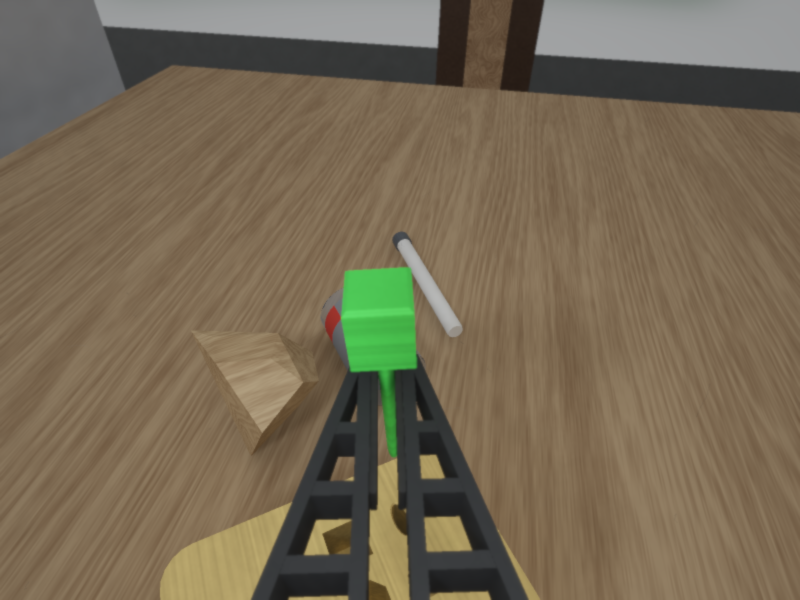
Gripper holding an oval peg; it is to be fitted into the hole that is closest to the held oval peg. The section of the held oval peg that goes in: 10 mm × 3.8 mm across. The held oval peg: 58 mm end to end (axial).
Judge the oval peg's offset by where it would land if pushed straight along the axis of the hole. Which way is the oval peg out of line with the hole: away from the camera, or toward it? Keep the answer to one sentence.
It is out of line away from the camera.
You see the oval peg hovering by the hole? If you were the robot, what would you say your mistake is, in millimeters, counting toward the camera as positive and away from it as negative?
-5.7 mm
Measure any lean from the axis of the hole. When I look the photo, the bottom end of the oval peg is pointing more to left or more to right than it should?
right
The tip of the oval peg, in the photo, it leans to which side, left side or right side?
right
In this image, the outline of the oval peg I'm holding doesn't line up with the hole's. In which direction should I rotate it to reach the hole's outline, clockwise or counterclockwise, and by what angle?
Counterclockwise, 23°.
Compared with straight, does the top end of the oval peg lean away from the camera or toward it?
toward
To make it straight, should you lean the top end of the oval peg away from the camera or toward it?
away
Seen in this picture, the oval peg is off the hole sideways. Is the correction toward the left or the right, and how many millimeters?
Toward the right, 2.6 mm
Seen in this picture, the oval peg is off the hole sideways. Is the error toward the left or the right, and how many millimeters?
Toward the left, 2.6 mm
